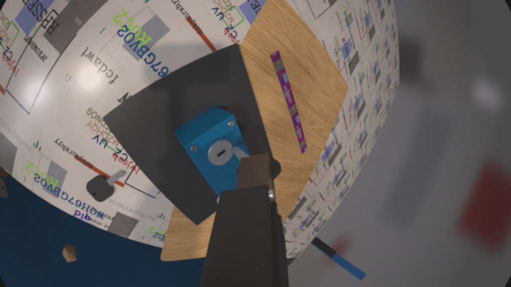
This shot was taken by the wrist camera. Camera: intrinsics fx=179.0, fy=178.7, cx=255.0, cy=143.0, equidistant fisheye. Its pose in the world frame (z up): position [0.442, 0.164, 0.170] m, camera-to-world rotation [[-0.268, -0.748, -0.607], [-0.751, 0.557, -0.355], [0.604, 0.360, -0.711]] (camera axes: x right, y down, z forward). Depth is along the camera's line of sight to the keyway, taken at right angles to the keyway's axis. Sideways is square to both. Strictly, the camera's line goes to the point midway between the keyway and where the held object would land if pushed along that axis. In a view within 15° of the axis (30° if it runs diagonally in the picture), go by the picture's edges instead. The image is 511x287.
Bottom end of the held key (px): (231, 149)
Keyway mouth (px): (221, 153)
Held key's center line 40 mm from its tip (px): (263, 173)
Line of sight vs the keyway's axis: 37.6°
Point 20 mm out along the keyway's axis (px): (233, 163)
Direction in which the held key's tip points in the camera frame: [-0.62, -0.39, 0.68]
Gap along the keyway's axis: 8.8 mm
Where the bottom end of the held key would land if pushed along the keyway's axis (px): (226, 145)

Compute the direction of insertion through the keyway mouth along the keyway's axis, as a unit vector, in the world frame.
[0.00, 0.00, -1.00]

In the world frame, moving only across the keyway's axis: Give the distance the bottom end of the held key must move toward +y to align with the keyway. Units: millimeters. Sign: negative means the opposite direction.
+7.5

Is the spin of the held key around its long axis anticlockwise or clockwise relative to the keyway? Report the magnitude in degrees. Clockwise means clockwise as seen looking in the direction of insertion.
Can't tell exactly from this view: somewhere between 9.0° clockwise and 24.0° anticlockwise. I'd look again from closer, or from another side.

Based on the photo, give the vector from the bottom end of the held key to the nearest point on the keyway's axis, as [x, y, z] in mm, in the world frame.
[-3.6, 7.5, 0.0]

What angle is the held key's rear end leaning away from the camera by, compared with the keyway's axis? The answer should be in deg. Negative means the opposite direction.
+2.5
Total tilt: 2.6°
